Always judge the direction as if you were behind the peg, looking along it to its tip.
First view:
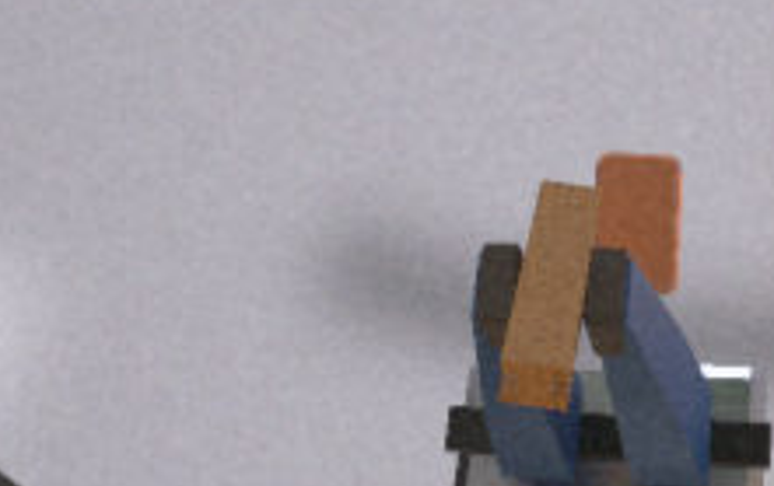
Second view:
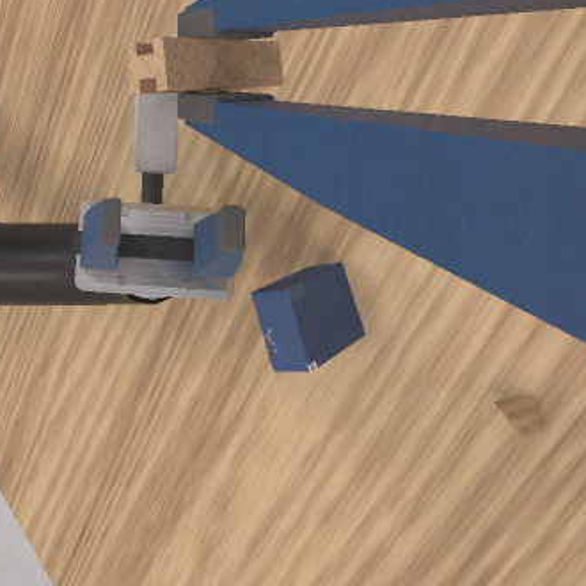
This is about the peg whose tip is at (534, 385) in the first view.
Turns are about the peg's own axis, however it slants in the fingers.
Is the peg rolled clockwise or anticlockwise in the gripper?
Anticlockwise

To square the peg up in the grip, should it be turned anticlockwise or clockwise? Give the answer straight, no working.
Clockwise
